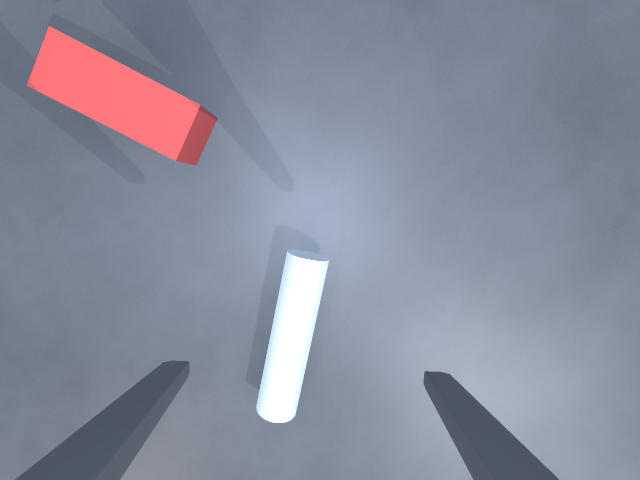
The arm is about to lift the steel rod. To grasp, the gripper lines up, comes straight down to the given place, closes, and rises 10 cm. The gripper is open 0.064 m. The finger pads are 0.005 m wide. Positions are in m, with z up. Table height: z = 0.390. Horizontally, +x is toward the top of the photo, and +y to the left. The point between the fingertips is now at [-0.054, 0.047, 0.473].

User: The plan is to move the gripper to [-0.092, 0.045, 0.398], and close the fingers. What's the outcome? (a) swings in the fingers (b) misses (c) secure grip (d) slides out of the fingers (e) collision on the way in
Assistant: c

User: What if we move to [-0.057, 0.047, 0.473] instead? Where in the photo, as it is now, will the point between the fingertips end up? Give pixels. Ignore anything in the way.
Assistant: [307, 384]

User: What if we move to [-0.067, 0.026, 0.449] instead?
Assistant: [368, 368]

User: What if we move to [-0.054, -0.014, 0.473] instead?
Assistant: [531, 371]

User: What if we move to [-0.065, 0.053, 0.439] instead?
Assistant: [293, 352]

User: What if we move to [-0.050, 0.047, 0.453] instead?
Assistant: [308, 328]

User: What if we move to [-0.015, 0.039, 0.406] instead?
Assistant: [328, 214]

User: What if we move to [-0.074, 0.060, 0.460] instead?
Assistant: [270, 407]

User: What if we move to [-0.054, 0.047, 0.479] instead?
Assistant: [306, 384]
